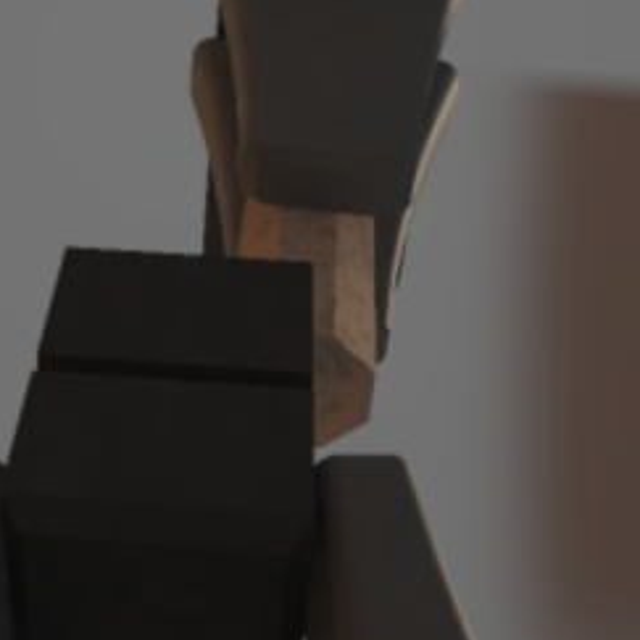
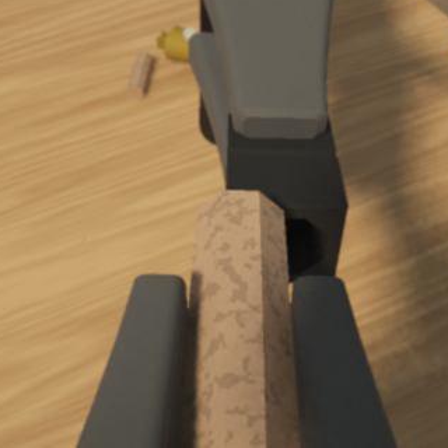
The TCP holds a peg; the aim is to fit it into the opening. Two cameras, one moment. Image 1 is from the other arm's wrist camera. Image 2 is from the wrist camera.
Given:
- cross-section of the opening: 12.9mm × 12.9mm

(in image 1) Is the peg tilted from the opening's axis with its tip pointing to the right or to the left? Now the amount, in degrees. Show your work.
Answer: Tip at (296, 389)
20 mm back along its center line: (306, 241)
If it were straight, that would be at (297, 236)
The difference has a component of 9.0 px to the right
At about 10.51 px/mm, that's 9.0 / 10.51 = 0.9 mm
Its rear end leans asin(0.9 / 20) = 3° that way, so its tip points to the left
Answer: left, 3 deg

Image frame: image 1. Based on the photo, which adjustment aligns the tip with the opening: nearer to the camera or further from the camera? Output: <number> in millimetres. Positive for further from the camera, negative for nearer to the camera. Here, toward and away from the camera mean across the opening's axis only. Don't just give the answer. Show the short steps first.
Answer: Image 1: tip at (296, 389), opening at (187, 342)
Image 2: tip at (239, 223), opening at (284, 247)
Let g be the gap along the axis, d the offset away from image 1's camera, and s the offset to the right in image 1
s ≈ 8.7 mm
In image 1 it looks -2.6 mm out along the axis: 0.69 g - 0.72 d + 0.05 s = -2.6
In image 2 it looks -6.0 mm across the axis (right is positive): -0.99 d + 0.13 s = -6.0
Solving: g = 3.1 mm, d = 7.2 mm
Answer: -7.2
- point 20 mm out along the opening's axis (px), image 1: (206, 187)
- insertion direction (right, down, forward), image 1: [-0.09, 0.51, -0.86]
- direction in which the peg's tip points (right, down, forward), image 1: [-0.13, 0.48, -0.87]
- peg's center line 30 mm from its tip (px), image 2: (237, 431)
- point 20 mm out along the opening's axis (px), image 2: (296, 367)
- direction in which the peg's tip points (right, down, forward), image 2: [0.01, -0.51, 0.86]
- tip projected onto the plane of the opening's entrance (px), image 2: (239, 206)
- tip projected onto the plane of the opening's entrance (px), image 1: (296, 419)

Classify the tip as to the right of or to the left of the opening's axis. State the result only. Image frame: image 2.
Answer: left
